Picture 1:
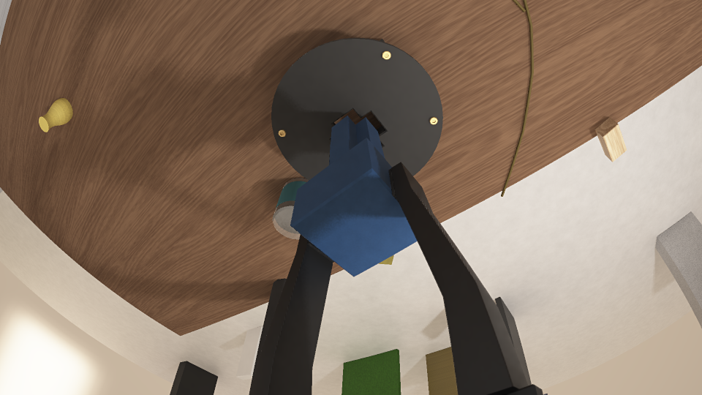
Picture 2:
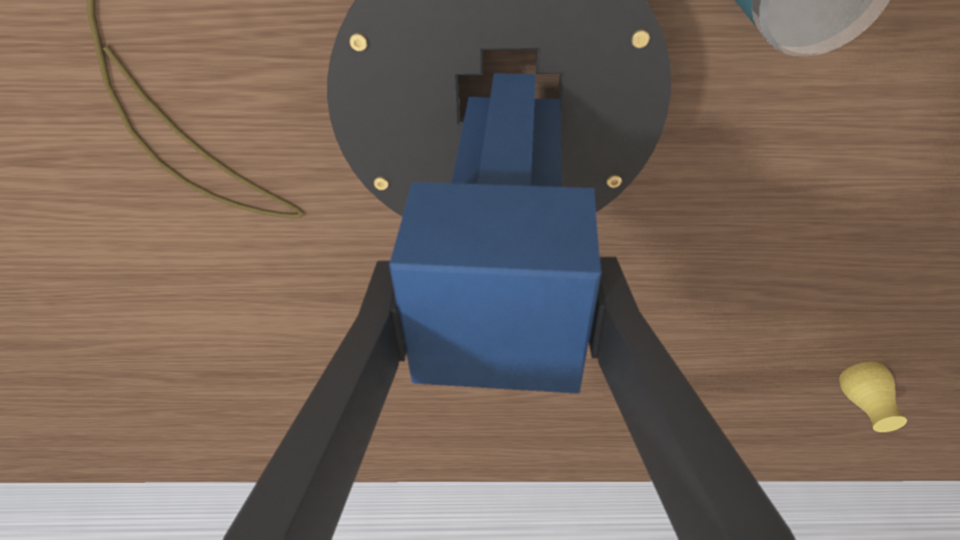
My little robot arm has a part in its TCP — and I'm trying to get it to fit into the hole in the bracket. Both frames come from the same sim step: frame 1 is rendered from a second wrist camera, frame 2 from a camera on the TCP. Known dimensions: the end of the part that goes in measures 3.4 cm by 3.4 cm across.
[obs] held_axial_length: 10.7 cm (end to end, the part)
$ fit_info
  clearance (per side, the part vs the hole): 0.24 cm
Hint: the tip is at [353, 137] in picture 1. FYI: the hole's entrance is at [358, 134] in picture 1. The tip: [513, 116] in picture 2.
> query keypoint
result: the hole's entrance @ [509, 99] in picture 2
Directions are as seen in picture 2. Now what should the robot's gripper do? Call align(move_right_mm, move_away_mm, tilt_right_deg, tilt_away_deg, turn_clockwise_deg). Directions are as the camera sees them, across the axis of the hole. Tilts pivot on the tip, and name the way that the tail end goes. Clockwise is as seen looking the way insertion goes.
align(-1.4, -3.0, 5, 0, 1)
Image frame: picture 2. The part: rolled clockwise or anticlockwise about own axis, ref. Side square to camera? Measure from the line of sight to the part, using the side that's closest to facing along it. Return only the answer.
anticlockwise
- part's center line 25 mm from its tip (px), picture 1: [355, 152]
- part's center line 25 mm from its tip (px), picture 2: [510, 153]
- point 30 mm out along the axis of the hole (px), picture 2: [512, 143]
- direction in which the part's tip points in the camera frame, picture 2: [0.09, -0.71, 0.70]
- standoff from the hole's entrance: 7 mm
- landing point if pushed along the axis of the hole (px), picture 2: [513, 106]
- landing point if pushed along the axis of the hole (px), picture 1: [354, 133]
